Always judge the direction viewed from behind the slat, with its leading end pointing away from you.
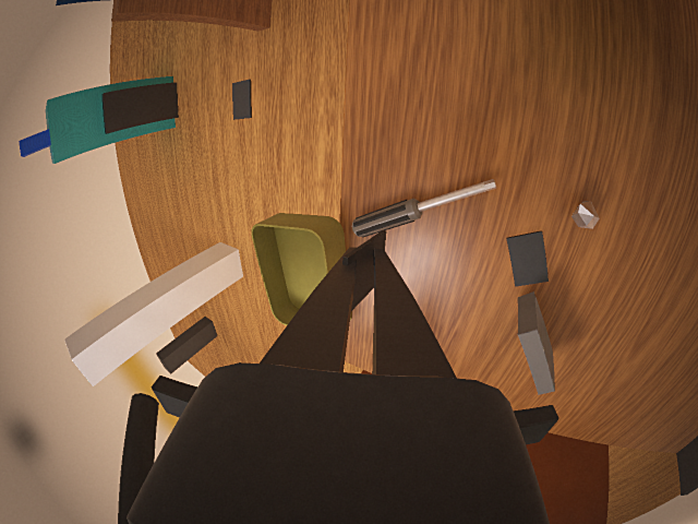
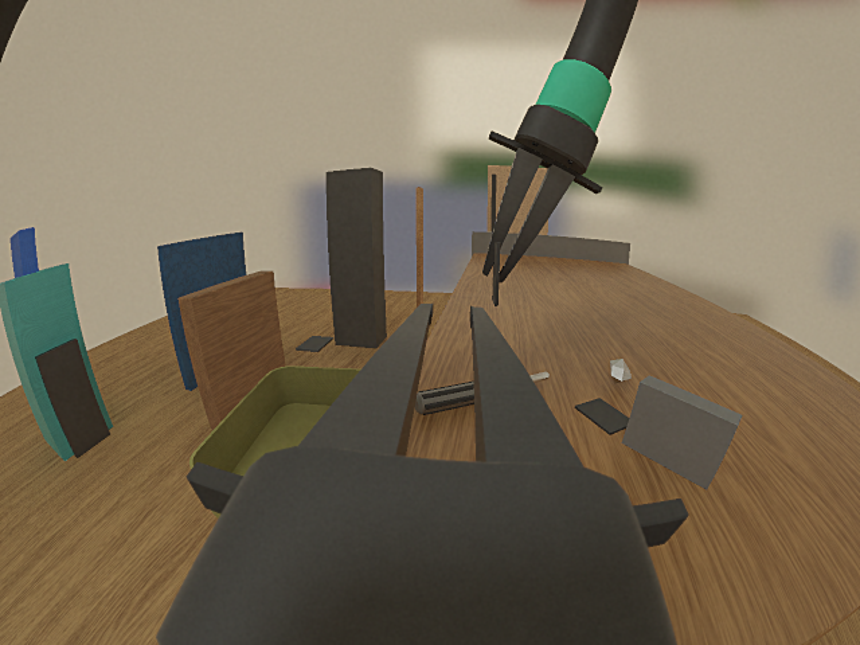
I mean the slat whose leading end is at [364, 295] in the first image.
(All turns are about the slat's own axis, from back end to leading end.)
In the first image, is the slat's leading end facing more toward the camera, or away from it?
Away

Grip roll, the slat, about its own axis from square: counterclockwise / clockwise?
Clockwise

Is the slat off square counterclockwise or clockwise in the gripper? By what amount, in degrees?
Clockwise, 24°
